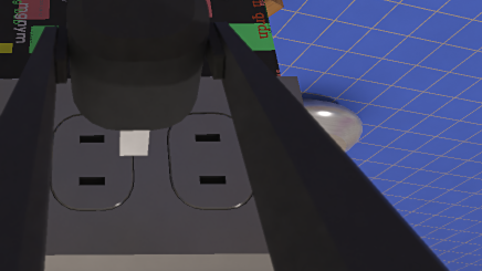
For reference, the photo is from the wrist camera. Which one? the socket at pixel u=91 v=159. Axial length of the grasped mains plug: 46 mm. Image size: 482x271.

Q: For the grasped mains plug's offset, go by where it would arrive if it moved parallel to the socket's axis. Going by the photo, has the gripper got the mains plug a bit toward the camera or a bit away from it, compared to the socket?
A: A bit toward the camera, 8.9 mm.
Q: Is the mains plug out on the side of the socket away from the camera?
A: No
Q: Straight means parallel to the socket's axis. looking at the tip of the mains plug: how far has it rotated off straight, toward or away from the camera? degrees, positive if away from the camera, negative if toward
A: -2.3°
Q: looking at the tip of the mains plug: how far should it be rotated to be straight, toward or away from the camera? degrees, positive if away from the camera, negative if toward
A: +2.3°
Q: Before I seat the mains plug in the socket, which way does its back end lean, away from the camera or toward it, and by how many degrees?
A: Away from the camera, by 2.3 degrees.
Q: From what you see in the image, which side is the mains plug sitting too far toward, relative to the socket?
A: The right
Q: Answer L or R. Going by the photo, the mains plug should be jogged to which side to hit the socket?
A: L
